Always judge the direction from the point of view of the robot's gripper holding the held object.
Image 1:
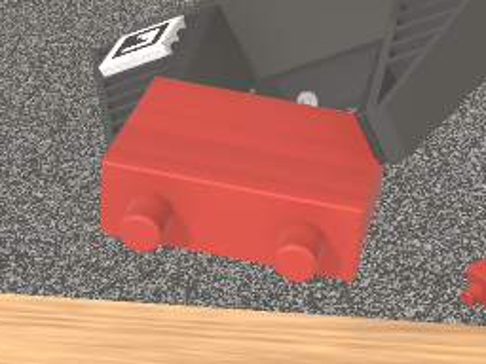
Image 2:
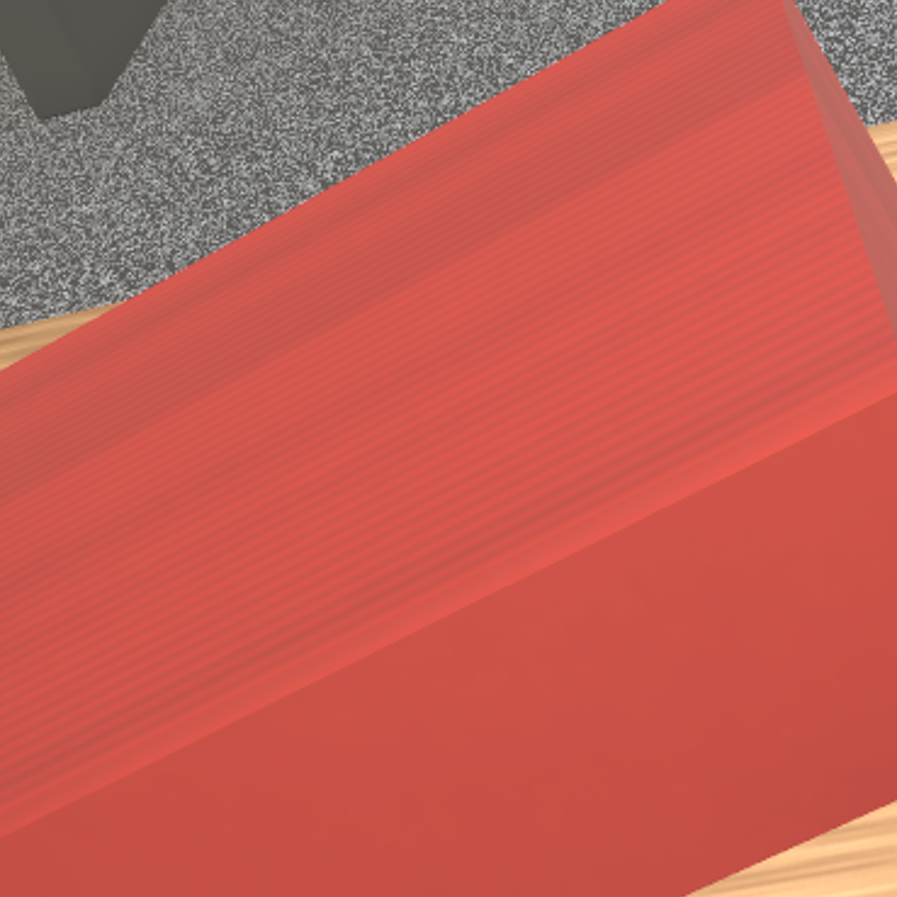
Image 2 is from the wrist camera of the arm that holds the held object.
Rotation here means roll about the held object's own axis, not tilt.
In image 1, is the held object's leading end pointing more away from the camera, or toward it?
Toward
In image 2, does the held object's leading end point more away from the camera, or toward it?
Away
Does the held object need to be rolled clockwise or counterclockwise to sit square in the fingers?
Clockwise
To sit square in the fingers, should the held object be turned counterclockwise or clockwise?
Clockwise
